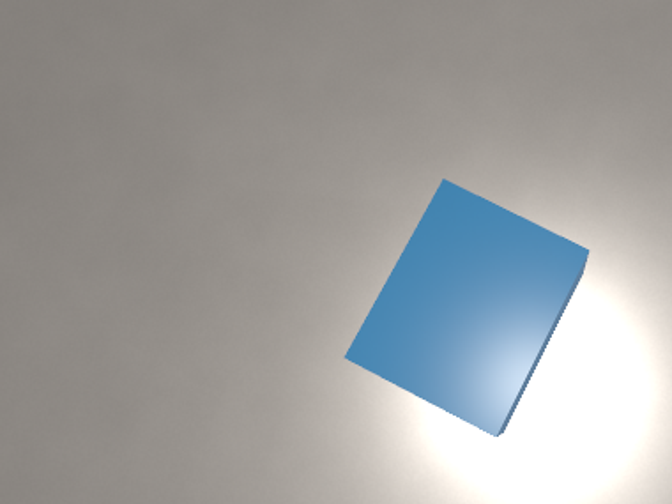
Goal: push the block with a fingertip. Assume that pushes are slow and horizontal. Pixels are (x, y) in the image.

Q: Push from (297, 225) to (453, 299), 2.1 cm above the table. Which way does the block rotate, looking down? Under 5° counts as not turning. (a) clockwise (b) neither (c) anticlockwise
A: b
